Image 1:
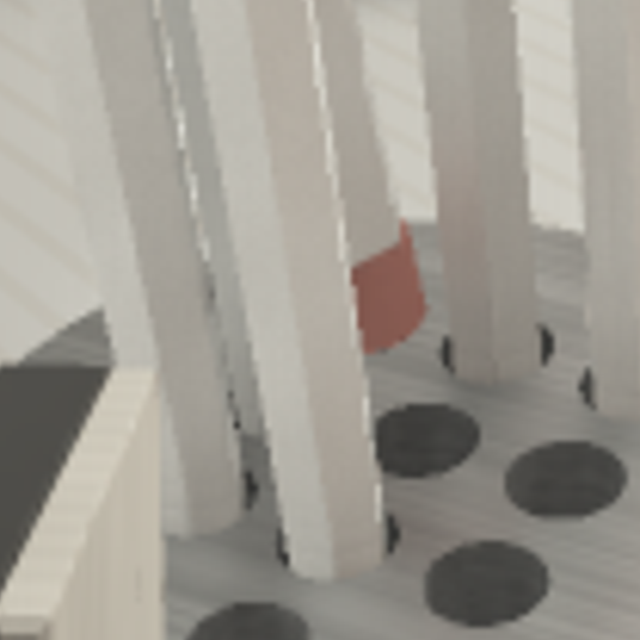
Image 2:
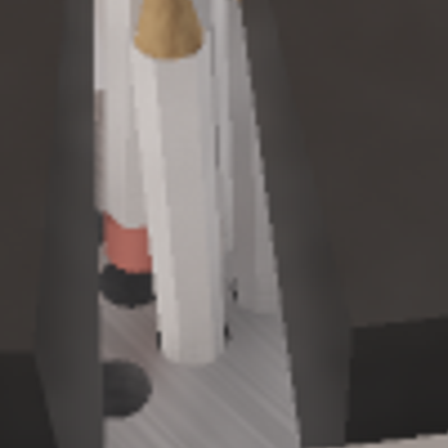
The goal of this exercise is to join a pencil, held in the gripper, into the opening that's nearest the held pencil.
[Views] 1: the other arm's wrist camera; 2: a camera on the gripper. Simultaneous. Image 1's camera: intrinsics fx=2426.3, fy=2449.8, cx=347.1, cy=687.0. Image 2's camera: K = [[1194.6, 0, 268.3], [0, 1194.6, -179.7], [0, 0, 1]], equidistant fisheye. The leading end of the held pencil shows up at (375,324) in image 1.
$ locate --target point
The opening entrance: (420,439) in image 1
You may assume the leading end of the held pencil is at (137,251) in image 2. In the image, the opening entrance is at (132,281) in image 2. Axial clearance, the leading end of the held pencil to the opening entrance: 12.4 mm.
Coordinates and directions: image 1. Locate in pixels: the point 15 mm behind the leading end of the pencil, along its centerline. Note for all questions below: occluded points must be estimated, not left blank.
(344,199)
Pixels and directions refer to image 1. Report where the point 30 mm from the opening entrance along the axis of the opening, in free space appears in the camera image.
(388,184)
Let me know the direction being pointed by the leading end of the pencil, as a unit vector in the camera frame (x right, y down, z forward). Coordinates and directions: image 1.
[0.20, 0.68, 0.70]
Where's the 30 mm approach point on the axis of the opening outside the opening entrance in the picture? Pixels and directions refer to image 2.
(117,160)
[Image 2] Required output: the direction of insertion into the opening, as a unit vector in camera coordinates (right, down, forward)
[0.01, 0.88, 0.47]
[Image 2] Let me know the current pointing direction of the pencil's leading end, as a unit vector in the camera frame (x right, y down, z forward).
[-0.08, 0.88, 0.46]
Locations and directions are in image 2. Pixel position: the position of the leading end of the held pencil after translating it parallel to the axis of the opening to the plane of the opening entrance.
(143,298)
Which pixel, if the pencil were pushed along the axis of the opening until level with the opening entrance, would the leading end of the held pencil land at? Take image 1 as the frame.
(388,424)
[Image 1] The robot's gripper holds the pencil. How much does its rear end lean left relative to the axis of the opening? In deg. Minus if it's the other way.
5
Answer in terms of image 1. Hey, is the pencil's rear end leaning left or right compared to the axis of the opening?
Left
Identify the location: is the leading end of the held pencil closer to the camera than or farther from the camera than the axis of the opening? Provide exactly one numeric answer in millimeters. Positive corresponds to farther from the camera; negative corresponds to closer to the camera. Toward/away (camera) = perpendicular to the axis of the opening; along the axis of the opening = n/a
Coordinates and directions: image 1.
3
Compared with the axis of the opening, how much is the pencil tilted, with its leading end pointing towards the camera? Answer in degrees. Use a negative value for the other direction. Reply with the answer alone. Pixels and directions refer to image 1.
-2
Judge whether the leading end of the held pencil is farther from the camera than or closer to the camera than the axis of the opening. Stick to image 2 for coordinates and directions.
Closer
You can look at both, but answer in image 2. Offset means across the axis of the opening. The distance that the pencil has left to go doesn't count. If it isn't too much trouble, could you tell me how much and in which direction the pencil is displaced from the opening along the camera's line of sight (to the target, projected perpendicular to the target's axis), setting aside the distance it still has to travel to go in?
4 mm toward the camera
